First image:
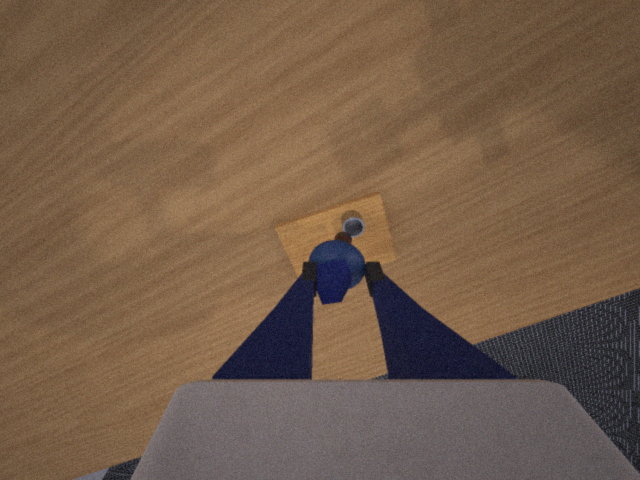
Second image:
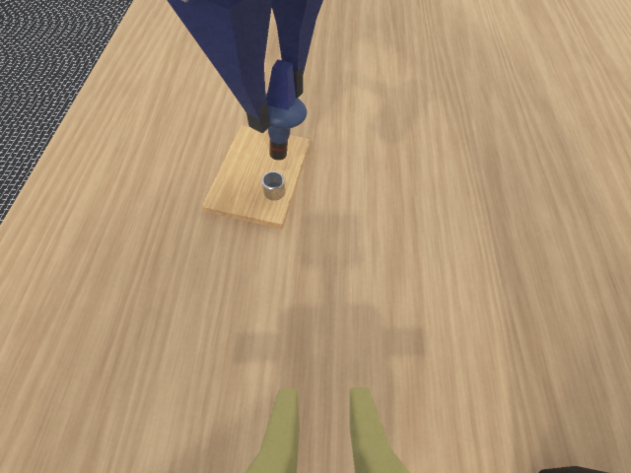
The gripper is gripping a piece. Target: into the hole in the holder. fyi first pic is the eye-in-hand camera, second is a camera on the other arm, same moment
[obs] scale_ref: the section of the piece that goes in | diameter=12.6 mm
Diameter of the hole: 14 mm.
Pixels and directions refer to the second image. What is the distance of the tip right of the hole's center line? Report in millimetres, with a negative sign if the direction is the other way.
6
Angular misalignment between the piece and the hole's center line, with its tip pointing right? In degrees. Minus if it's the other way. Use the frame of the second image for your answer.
-7
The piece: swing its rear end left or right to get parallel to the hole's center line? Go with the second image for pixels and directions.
Left
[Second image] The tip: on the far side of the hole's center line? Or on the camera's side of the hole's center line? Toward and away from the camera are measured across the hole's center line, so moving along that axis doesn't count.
Far side
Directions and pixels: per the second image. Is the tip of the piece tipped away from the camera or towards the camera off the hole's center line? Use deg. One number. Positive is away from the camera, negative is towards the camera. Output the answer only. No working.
-8
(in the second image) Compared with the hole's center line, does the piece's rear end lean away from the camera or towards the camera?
Away
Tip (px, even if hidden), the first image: [343, 239]
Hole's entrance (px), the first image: [353, 227]
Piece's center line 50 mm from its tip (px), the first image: [333, 280]
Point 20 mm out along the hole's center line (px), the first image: [356, 239]
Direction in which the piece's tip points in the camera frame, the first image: [0.19, -0.45, 0.87]
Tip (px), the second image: [278, 154]
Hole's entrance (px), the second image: [272, 179]
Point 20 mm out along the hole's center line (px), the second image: [270, 162]
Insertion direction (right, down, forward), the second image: [-0.02, 0.46, 0.89]
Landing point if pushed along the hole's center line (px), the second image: [279, 171]
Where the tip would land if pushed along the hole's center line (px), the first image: [341, 228]
